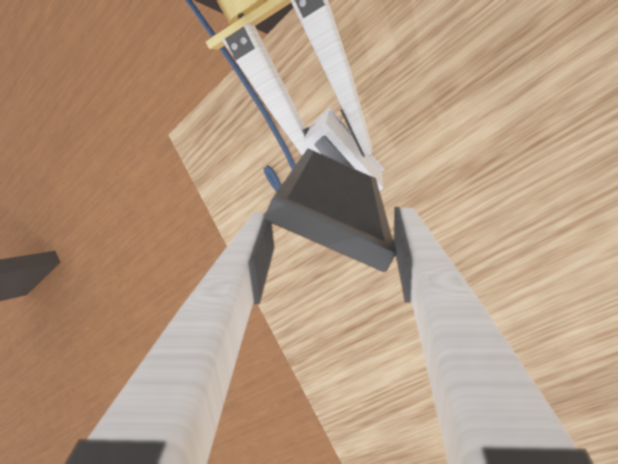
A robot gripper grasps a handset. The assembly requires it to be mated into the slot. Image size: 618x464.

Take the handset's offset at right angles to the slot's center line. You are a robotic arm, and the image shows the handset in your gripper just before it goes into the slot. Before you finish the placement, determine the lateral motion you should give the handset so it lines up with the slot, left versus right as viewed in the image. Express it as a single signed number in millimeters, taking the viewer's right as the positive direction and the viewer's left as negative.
+2 mm
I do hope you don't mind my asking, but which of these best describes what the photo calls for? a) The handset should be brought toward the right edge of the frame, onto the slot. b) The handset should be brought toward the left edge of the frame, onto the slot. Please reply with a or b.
a
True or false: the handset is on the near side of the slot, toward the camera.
True
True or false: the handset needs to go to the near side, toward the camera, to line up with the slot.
False
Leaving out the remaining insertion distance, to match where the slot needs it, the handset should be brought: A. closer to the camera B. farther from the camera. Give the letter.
B
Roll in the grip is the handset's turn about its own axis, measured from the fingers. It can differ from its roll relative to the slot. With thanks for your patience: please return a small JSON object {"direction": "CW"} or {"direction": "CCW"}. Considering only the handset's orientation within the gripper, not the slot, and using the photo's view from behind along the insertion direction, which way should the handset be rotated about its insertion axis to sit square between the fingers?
{"direction": "CCW"}
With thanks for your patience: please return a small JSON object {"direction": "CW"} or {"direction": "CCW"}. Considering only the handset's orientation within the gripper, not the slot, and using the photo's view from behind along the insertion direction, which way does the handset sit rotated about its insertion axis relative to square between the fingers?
{"direction": "CW"}
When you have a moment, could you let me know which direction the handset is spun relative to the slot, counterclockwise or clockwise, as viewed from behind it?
Counterclockwise
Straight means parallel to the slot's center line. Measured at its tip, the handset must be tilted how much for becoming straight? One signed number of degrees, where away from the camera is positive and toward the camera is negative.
-8°
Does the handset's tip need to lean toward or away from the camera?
It needs to lean toward the camera.
